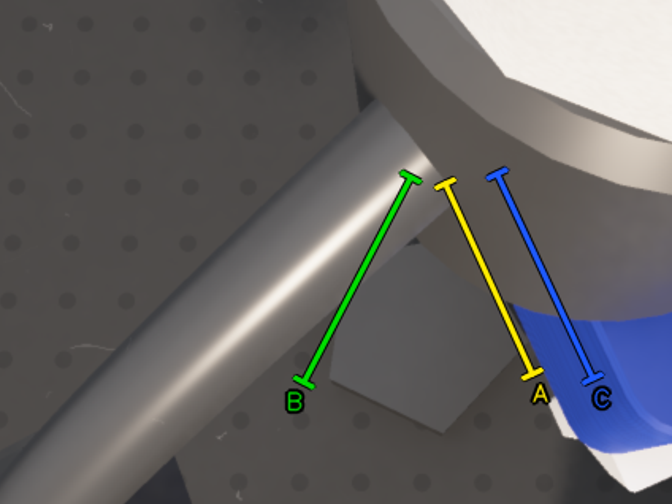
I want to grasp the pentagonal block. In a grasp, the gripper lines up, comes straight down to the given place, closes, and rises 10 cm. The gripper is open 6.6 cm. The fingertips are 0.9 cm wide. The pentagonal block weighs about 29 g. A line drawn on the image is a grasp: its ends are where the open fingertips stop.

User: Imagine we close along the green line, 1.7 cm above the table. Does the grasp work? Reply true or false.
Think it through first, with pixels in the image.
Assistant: Open fingertips: (303, 382) and (410, 177)
Way in: clear.
Between the pads: nothing. They close 0.2 cm short of it.
Answer: false
